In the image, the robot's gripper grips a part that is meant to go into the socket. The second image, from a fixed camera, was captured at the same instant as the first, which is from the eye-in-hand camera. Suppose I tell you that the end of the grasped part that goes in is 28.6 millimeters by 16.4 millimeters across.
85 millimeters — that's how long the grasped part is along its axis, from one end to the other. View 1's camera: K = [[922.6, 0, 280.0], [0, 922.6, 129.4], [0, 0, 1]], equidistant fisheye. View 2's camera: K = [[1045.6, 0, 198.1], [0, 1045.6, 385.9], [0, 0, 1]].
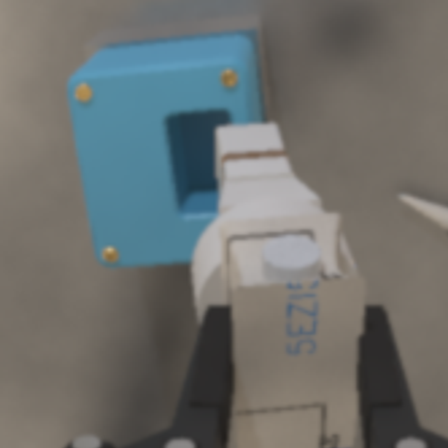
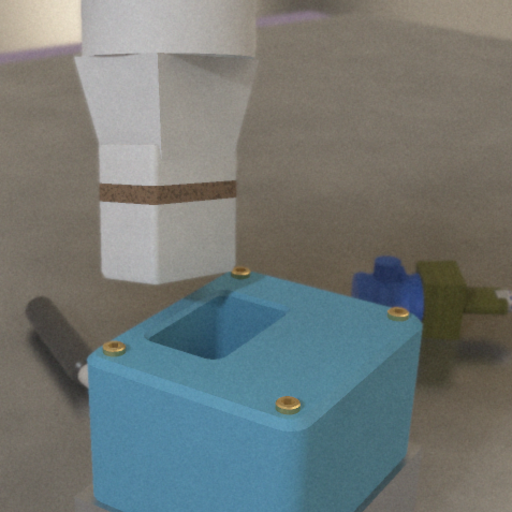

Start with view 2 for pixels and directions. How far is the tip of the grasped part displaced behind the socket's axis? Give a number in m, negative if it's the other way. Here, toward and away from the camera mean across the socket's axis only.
+0.0069

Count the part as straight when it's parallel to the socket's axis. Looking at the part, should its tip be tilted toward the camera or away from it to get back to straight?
away

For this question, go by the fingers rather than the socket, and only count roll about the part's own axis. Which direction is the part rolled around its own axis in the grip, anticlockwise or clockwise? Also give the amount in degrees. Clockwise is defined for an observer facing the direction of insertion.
1 deg clockwise

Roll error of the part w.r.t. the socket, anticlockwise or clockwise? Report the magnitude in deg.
5 deg clockwise

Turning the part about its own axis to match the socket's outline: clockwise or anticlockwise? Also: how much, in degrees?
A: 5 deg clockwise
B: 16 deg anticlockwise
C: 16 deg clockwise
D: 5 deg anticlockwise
D
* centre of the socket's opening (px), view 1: [203, 164]
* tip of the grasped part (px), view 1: [246, 168]
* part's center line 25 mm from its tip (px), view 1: [258, 216]
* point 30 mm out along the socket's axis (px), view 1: [192, 201]
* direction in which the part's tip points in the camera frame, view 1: [-0.15, -0.45, 0.88]
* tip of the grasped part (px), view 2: [170, 274]
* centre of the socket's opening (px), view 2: [218, 322]
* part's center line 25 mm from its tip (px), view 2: [169, 160]
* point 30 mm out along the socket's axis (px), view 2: [221, 192]
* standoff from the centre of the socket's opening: 0.0086 m
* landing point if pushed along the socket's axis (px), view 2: [170, 309]
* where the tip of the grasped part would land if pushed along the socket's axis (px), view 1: [248, 159]

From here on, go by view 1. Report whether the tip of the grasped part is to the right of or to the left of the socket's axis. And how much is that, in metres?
0.0121 m right
